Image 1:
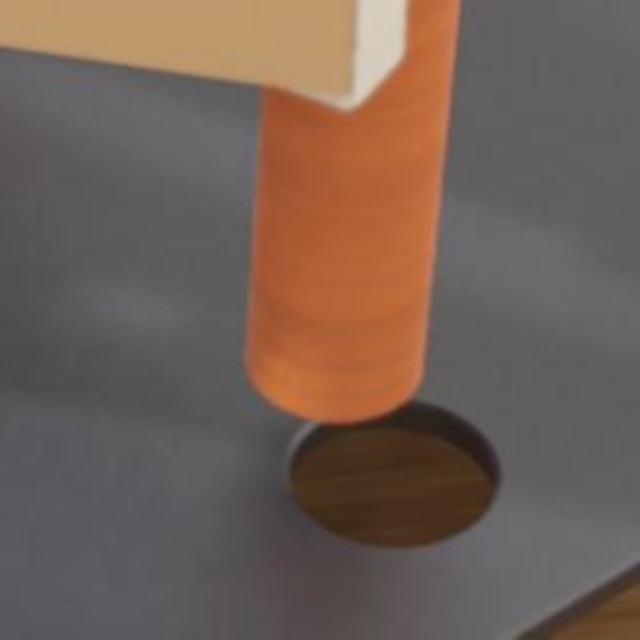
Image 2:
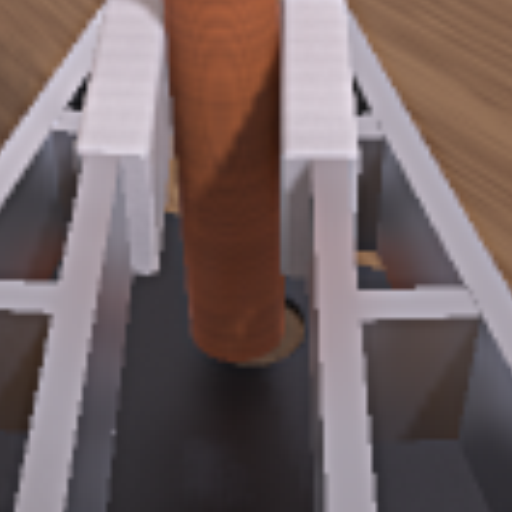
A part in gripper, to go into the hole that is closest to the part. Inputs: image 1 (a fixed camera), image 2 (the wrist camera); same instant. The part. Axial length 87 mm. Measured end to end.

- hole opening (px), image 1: (392, 471)
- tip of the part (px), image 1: (332, 374)
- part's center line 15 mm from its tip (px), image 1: (347, 193)
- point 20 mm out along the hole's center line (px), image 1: (404, 232)
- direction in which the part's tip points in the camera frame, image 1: [-0.03, 0.80, 0.60]
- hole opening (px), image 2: (252, 323)
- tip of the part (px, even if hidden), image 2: (238, 332)
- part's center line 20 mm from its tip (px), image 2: (231, 218)
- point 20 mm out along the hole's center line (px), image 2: (251, 217)
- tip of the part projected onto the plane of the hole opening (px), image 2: (238, 355)
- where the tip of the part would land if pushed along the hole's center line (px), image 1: (330, 427)
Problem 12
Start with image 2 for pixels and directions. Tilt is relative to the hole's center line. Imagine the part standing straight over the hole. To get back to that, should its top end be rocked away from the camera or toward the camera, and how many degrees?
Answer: Toward the camera, 2 degrees.
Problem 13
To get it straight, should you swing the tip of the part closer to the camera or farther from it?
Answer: farther
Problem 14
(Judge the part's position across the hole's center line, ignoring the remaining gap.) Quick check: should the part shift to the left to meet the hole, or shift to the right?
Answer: It should shift to the right.
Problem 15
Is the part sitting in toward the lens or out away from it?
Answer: in
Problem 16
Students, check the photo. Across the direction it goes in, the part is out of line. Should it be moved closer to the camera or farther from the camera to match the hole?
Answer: Farther
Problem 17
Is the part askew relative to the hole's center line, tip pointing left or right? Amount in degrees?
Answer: 1° right
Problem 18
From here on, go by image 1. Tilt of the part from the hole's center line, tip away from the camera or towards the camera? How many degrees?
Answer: 0°
